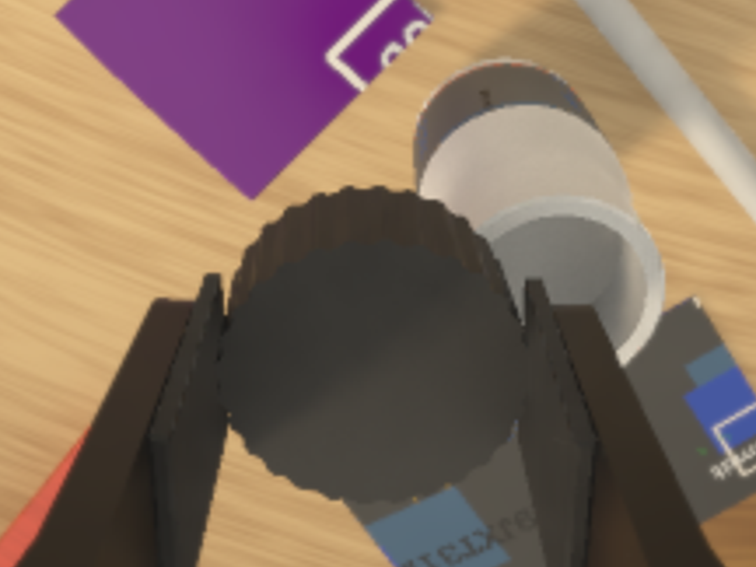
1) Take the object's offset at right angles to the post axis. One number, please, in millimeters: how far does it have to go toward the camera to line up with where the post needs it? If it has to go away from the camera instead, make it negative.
-4 mm
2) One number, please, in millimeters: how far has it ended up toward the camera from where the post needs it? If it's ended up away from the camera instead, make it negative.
+4 mm
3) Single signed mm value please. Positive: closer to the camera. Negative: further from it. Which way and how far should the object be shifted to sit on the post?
-4
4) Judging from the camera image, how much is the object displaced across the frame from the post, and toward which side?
25 mm toward the left
